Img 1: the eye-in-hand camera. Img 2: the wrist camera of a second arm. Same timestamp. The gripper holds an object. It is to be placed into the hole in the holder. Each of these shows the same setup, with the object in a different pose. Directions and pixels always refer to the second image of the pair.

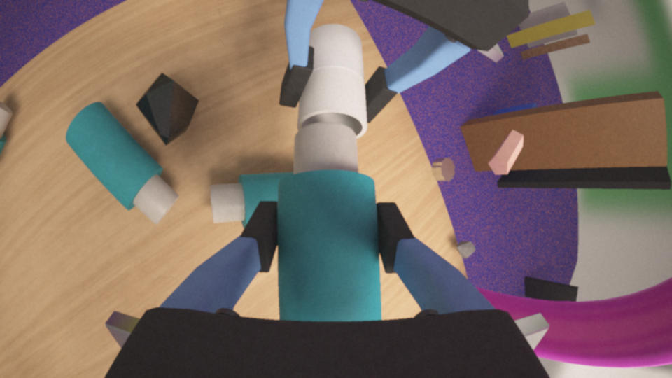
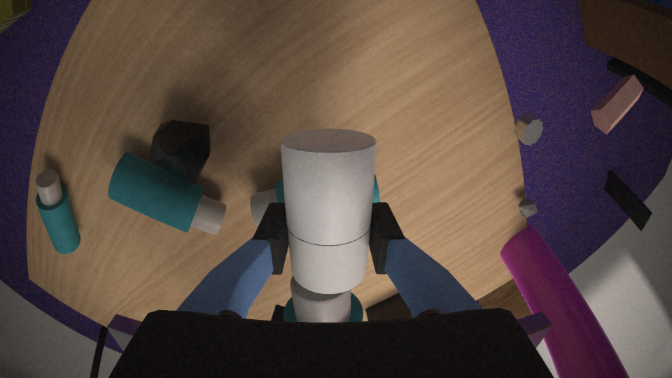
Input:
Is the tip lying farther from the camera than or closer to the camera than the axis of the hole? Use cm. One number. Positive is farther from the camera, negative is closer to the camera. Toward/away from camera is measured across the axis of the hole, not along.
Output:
-0.19
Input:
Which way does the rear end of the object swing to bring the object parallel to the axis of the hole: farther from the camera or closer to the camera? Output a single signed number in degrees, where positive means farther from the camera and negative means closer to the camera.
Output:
1

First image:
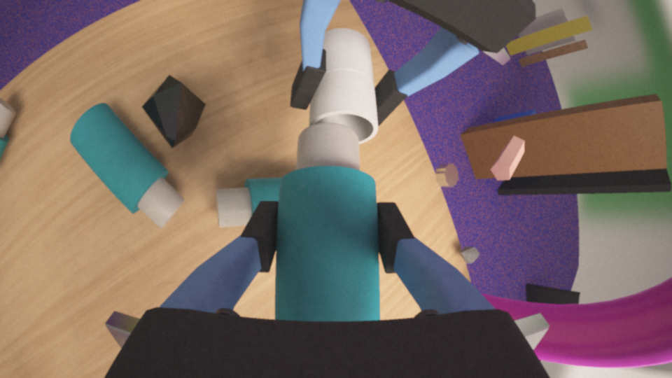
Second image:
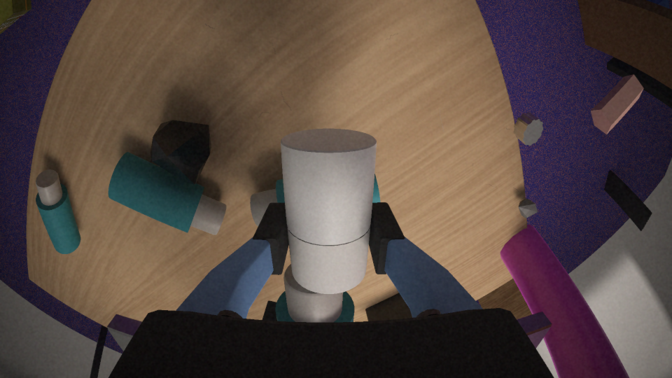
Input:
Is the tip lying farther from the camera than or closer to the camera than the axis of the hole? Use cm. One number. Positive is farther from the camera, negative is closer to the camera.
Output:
0.17
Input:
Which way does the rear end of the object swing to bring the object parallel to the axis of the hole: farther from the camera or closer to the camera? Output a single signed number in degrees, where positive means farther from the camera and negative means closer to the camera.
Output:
2
